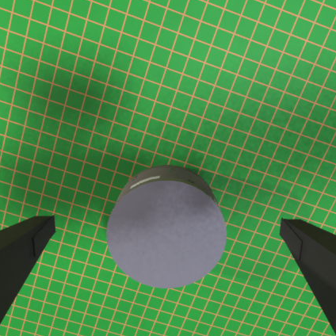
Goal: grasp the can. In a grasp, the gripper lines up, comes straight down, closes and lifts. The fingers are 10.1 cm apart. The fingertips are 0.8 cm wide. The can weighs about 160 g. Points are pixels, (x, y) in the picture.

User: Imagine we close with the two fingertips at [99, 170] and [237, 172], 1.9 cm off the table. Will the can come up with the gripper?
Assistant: No.
